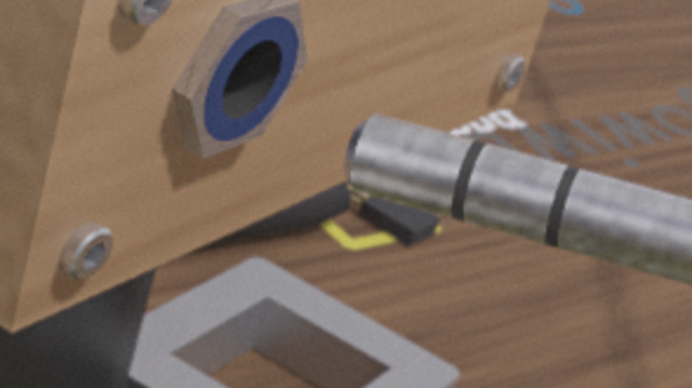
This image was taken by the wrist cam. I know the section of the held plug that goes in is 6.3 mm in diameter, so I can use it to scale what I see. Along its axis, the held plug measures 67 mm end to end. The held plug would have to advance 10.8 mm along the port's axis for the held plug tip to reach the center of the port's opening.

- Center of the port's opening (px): [252, 79]
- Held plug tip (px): [354, 148]
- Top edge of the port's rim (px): [275, 41]
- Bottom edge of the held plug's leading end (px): [346, 176]
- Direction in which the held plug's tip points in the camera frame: [-0.96, -0.27, 0.05]
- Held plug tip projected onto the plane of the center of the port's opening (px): [246, 87]
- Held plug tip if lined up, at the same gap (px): [360, 140]
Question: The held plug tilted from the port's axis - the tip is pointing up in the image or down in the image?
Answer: Down
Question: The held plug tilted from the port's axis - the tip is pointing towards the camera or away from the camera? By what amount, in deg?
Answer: Towards, 9°
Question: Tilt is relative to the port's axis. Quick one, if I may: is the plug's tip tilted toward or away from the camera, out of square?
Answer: Toward
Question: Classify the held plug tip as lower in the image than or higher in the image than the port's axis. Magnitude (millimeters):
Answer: Lower, 0.8 mm
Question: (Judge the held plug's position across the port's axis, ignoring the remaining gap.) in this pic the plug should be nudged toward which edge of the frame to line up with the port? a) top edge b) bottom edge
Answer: a
